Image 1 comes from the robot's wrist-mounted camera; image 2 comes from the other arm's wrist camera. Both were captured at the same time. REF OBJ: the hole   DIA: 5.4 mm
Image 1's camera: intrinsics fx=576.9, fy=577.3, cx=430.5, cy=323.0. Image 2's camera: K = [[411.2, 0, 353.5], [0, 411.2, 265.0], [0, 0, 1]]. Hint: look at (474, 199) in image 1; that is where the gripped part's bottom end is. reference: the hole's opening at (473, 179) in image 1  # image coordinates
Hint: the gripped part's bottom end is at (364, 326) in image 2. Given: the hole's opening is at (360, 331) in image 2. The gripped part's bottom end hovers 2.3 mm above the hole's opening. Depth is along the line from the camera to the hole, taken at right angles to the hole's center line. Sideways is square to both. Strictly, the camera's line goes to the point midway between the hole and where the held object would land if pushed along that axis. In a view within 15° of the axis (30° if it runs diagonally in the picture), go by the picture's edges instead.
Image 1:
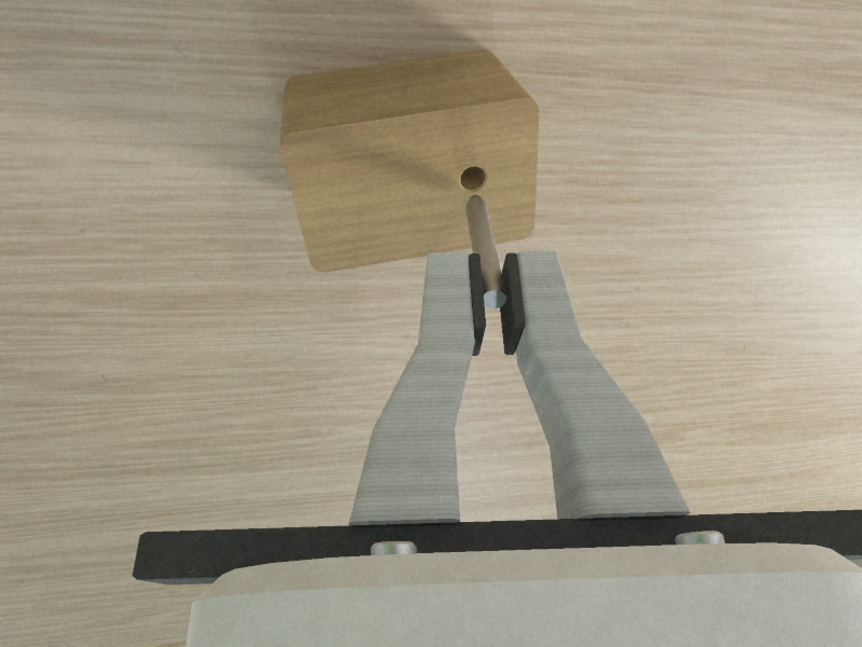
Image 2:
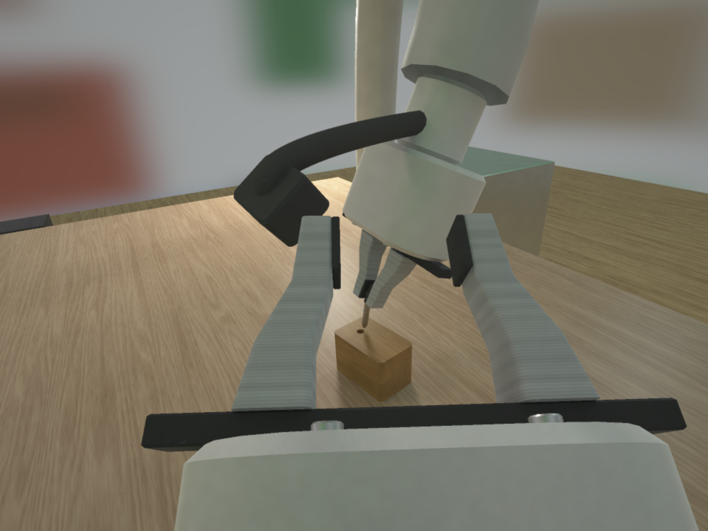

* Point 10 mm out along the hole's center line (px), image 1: (484, 201)
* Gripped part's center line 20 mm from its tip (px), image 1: (486, 259)
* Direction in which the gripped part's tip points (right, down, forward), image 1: [-0.05, -0.71, 0.70]
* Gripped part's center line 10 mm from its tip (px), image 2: (365, 316)
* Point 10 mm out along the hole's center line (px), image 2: (360, 320)
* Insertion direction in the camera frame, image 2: [0.04, 0.90, 0.43]
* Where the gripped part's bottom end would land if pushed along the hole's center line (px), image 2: (364, 329)
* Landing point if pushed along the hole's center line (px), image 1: (472, 194)
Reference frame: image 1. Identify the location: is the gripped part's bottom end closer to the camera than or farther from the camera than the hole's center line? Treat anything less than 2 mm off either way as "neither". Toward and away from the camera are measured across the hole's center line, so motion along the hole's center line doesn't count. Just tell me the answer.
Farther
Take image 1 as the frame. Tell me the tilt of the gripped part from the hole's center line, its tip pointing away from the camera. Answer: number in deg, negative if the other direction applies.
-2
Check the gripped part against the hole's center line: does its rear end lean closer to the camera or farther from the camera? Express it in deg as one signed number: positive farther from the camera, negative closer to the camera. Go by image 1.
2
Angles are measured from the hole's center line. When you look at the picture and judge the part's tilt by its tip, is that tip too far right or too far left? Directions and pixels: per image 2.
The tip is too far left.
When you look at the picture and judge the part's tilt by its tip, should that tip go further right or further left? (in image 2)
The tip should go further right.
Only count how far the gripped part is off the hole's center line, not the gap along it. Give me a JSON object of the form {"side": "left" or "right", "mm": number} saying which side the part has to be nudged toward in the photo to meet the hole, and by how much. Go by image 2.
{"side": "left", "mm": 3.0}
